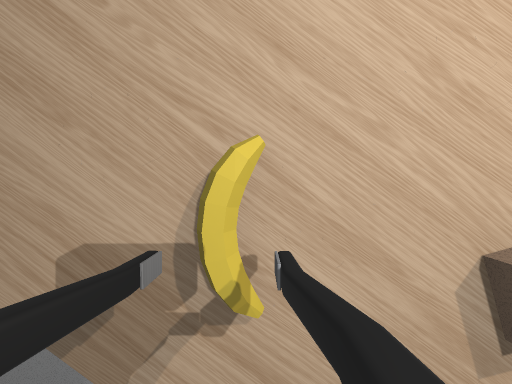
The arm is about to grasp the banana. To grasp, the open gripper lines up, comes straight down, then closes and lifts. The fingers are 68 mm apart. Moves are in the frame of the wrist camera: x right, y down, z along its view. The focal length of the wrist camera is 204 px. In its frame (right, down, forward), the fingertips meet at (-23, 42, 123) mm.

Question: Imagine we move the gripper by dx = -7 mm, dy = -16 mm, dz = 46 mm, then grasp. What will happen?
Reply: It's held firmly, and lifts cleanly.

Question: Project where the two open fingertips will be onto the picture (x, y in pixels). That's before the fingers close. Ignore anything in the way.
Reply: (179, 224) and (261, 224)

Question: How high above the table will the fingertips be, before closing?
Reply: 5 mm

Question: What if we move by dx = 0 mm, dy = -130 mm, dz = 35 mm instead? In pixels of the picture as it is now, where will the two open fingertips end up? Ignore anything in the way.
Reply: (182, 78) and (270, 77)

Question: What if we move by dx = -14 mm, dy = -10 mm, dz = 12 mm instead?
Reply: (149, 240) and (251, 240)

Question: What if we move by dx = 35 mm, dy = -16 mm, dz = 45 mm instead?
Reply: (229, 223) and (312, 223)

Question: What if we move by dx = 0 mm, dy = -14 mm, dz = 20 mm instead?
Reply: (175, 231) and (271, 231)
